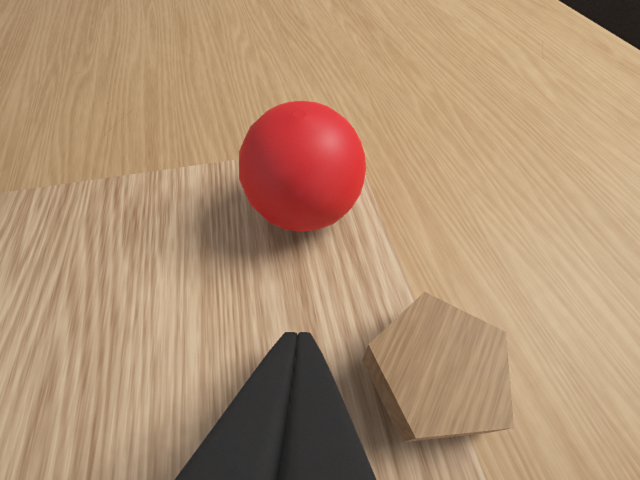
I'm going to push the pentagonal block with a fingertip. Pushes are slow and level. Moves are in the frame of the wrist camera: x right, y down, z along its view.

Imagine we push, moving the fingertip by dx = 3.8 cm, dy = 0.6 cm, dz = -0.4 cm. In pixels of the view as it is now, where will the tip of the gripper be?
[387, 358]

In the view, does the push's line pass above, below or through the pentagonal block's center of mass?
Through it

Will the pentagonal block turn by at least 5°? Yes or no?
No

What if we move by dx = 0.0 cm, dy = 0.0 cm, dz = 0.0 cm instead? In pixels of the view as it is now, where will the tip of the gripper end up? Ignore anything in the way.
[297, 341]

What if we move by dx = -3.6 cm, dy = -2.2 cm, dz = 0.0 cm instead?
[214, 290]
